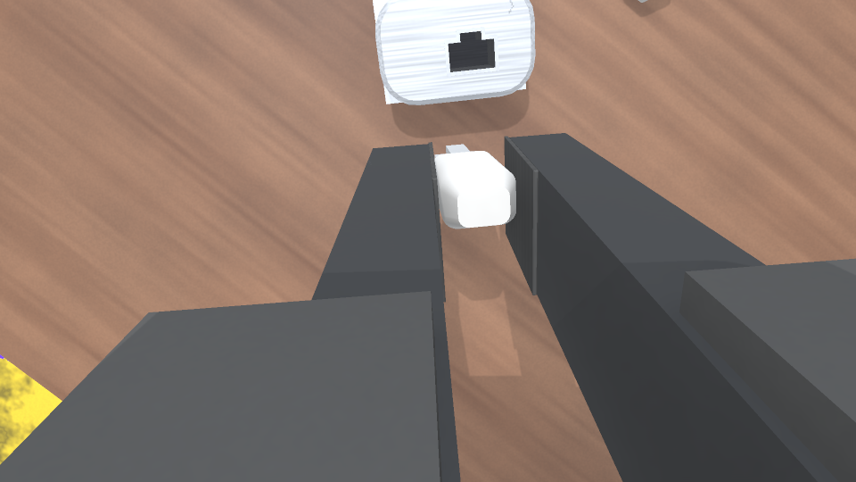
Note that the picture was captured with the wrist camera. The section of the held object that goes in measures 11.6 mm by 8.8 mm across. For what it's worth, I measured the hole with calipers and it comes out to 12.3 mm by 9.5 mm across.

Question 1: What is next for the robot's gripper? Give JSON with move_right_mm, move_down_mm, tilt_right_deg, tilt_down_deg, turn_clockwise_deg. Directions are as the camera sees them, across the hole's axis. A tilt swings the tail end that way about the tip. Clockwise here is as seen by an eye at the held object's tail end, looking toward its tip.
{"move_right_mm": 4.1, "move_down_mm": -28.6, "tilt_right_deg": -3, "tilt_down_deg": 3, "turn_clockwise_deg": -1}
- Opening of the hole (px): [471, 55]
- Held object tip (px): [455, 164]
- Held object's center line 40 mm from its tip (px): [479, 200]
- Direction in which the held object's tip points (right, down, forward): [-0.07, -0.33, 0.94]
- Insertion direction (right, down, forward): [-0.02, -0.39, 0.92]
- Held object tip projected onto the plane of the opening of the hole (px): [454, 160]
